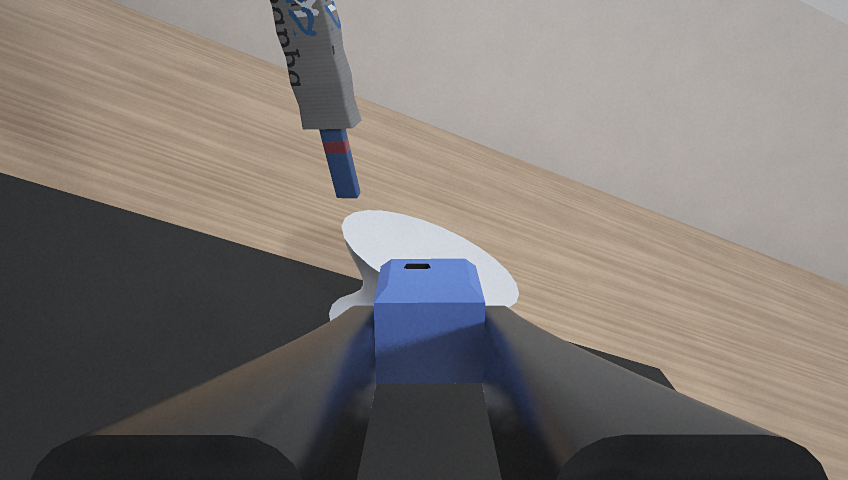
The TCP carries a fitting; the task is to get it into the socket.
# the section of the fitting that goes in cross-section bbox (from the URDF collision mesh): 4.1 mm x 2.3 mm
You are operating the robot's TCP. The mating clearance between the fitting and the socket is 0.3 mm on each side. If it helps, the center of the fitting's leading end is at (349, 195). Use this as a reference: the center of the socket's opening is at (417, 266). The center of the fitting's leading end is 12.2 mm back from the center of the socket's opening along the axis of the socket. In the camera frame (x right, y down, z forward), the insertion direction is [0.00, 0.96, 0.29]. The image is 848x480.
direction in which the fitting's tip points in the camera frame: [0.15, 0.85, 0.50]
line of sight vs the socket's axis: 71 degrees
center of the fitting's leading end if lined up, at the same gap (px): (416, 197)
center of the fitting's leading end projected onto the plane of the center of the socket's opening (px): (352, 262)

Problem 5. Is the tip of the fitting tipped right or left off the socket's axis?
right

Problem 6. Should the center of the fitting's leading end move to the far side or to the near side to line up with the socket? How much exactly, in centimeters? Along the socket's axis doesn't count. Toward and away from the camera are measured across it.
0.27 cm to the near side

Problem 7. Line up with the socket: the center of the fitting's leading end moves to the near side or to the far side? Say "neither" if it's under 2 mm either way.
near side

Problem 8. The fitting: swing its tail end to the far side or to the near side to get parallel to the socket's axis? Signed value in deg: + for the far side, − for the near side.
13

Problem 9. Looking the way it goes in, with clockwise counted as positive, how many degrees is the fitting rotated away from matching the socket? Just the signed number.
+21
